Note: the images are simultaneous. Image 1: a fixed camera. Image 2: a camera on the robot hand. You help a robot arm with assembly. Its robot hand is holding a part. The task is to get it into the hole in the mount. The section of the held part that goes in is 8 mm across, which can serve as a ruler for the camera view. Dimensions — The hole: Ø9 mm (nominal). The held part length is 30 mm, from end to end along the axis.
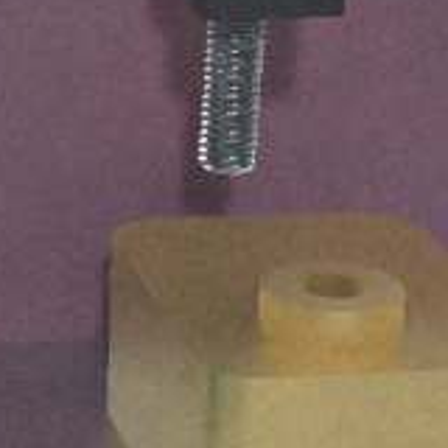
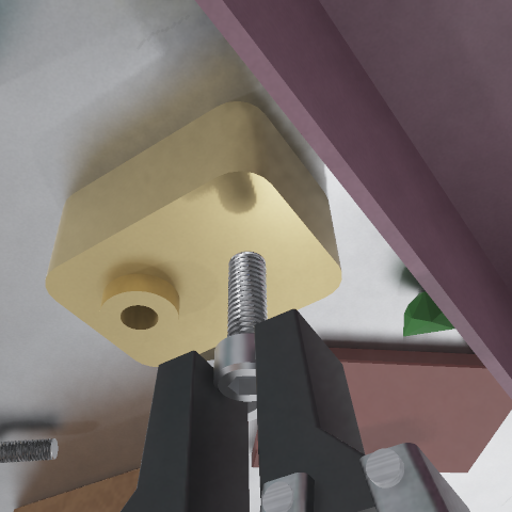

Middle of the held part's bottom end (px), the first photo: [226, 165]
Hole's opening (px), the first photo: [332, 286]
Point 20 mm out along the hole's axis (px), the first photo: [342, 137]
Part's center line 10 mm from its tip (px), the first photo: [231, 96]
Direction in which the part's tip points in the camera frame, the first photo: [-0.11, 0.88, 0.45]
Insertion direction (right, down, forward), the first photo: [-0.08, 0.90, 0.42]
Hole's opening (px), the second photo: [139, 317]
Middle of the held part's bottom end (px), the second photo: [247, 263]
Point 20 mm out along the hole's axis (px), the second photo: [132, 388]
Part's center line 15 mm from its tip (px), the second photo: [247, 319]
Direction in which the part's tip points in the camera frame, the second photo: [0.00, -0.73, 0.68]
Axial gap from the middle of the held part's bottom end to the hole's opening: 5.7 mm
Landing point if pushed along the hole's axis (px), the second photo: [246, 244]
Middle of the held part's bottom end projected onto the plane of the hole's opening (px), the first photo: [224, 204]
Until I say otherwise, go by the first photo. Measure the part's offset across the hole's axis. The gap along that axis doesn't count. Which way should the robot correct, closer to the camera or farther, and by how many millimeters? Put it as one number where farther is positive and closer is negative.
-31.2 mm
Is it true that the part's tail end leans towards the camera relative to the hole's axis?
Yes
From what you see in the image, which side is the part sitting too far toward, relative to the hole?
The left
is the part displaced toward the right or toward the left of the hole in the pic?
toward the left
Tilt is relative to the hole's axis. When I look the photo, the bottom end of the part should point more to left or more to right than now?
right
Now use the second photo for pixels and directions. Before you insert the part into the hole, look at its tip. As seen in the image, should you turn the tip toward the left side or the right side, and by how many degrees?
The left side, 1.6 degrees
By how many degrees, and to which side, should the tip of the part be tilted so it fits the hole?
1.6° to the left
